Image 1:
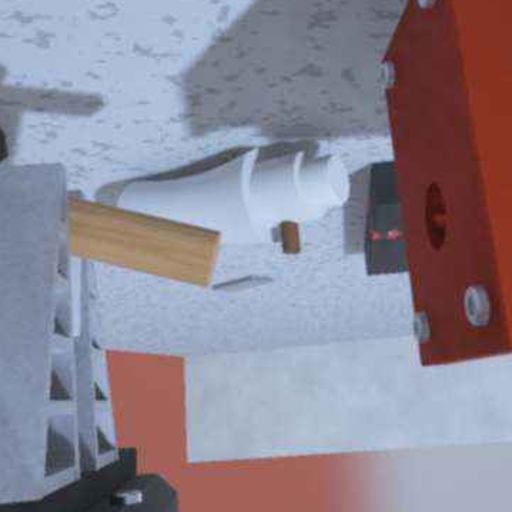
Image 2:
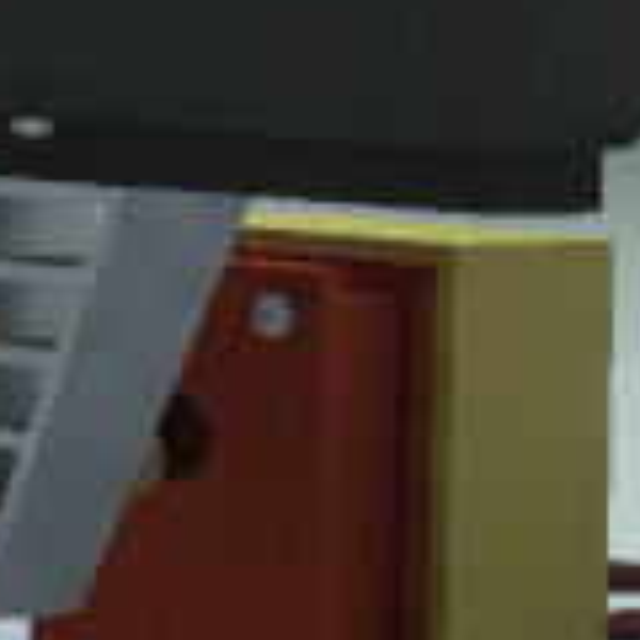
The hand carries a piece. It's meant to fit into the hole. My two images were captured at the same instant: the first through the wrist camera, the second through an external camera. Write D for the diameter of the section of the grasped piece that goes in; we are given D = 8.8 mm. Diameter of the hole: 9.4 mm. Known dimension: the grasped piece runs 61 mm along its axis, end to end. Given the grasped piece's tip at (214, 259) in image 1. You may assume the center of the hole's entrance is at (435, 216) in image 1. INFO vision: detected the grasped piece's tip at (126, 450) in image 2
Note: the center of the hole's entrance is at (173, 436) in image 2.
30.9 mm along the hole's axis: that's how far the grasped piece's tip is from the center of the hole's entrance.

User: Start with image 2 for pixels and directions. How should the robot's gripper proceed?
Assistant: Tilt the piece's rear end 17.3° up in the image, pivoting on its tip. Shift the piece 1 mm up in the image and 14 mm farther from the camera. Then push it straight in.
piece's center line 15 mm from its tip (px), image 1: (119, 237)
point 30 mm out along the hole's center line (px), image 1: (217, 228)
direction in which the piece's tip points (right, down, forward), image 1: [0.97, 0.23, -0.01]
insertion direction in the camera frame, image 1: [0.99, -0.05, 0.11]
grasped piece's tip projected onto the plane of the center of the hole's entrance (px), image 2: (289, 438)
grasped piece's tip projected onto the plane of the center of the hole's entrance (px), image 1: (410, 247)
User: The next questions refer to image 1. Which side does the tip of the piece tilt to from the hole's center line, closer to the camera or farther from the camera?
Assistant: closer
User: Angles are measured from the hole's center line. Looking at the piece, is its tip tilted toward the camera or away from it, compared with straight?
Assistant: toward
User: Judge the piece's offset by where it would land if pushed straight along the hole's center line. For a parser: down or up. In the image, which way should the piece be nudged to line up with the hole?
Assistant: up
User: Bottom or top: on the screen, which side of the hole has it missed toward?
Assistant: bottom
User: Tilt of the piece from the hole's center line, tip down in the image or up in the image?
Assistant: down
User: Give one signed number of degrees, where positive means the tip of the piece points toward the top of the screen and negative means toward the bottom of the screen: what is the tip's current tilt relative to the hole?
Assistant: -16.5
